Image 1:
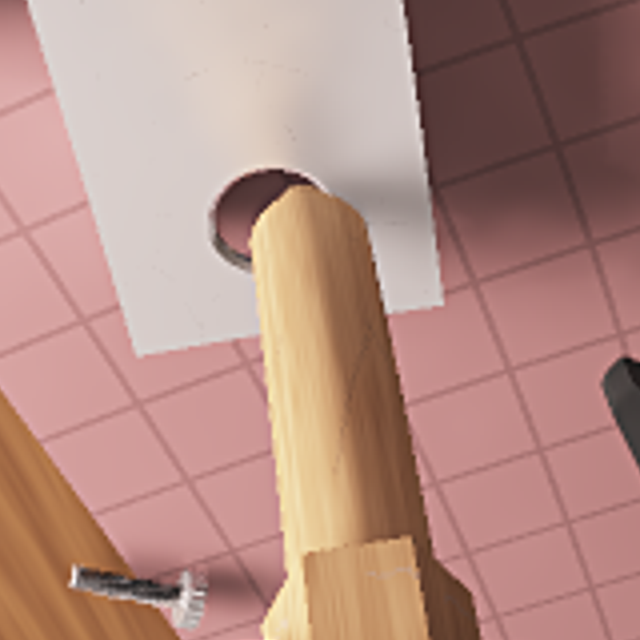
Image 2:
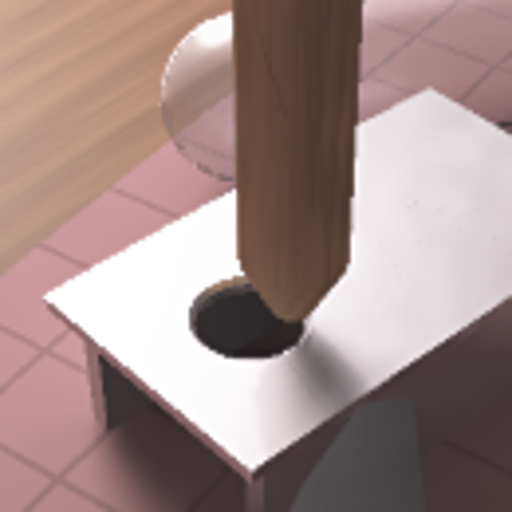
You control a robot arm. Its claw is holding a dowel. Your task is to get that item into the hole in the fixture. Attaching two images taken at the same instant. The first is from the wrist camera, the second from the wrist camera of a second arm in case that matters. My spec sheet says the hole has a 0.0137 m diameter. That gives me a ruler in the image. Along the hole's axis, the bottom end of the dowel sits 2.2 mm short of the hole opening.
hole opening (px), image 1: (273, 222)
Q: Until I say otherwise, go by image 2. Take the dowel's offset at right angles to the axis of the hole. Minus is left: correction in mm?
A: -5.1 mm
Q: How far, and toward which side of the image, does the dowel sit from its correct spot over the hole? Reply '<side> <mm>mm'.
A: right 5.1mm
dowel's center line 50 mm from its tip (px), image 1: (352, 511)
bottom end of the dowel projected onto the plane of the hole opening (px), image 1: (301, 192)
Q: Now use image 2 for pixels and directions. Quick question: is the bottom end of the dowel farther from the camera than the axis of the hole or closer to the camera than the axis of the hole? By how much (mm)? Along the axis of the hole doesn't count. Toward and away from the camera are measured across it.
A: closer, 0.6 mm
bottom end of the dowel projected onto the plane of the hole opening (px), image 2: (292, 320)
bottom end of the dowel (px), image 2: (292, 306)
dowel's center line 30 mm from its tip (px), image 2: (296, 97)
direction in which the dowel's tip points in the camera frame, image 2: [0.00, 0.63, 0.78]
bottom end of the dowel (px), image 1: (303, 203)
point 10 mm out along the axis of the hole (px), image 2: (249, 253)
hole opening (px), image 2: (249, 316)
